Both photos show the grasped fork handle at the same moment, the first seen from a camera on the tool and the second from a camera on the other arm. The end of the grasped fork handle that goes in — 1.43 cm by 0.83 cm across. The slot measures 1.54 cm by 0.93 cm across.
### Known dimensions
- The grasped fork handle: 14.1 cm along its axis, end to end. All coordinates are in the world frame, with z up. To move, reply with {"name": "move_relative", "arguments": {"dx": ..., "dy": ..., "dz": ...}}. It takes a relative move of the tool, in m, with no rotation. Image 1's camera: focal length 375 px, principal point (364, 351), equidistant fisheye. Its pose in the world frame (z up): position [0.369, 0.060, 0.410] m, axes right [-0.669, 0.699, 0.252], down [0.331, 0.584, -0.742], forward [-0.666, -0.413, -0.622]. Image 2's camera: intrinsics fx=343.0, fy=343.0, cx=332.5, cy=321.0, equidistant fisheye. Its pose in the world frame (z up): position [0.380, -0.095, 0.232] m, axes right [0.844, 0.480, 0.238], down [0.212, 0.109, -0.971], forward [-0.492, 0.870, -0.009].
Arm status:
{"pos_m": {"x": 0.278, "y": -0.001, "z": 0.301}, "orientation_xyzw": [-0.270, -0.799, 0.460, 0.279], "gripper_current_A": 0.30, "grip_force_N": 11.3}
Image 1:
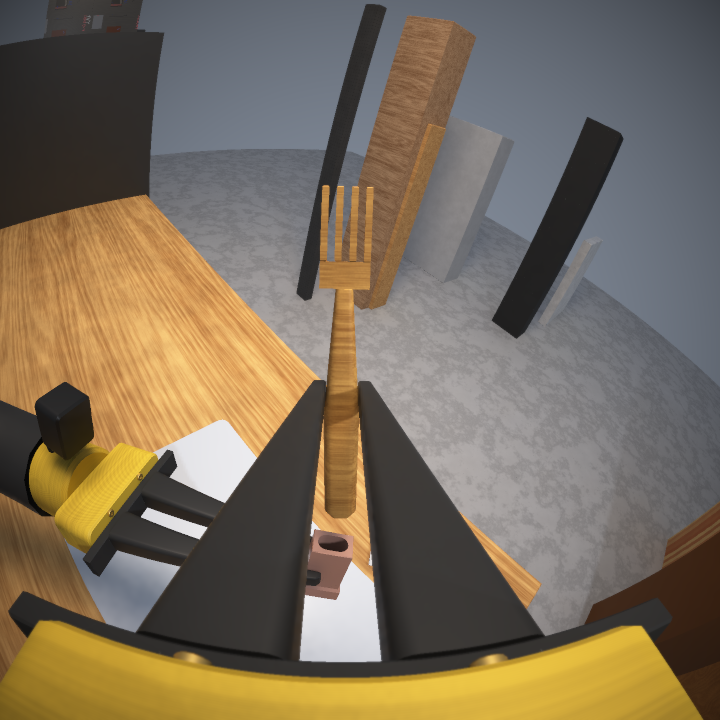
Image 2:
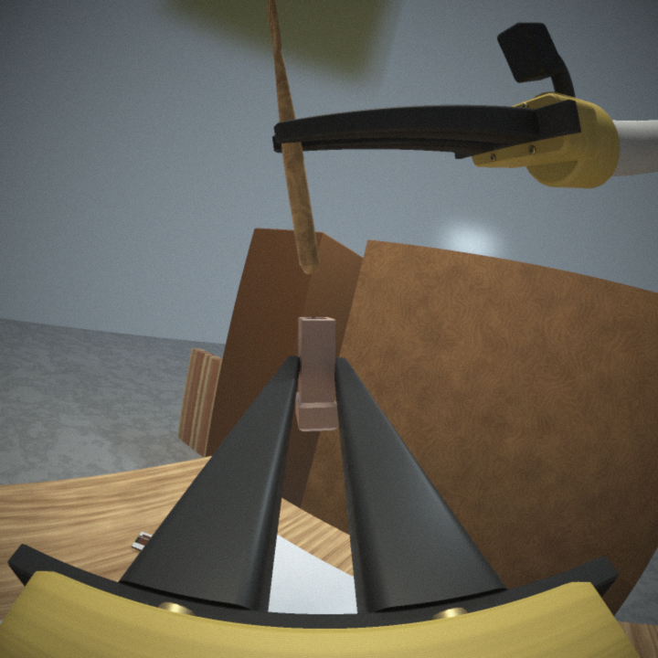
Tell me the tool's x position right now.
0.278
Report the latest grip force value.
11.3 N
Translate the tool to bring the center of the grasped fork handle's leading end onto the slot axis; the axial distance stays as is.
{"name": "move_relative", "arguments": {"dx": 0.001, "dy": 0.002, "dz": 0.001}}
